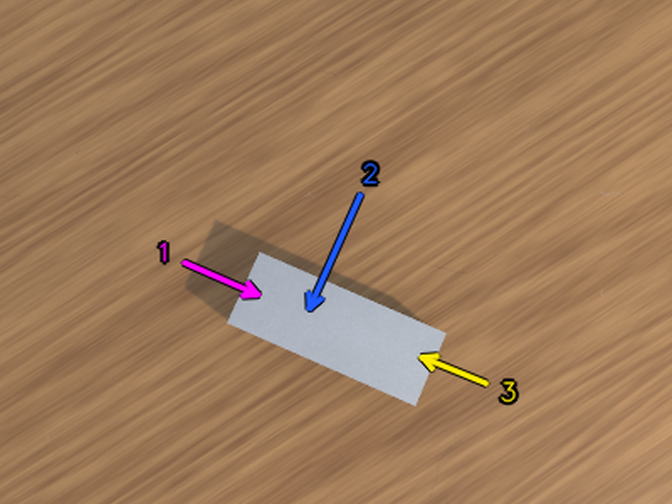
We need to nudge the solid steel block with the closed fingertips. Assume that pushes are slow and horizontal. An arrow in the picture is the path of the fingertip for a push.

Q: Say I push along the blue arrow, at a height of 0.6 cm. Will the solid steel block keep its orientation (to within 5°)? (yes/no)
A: no
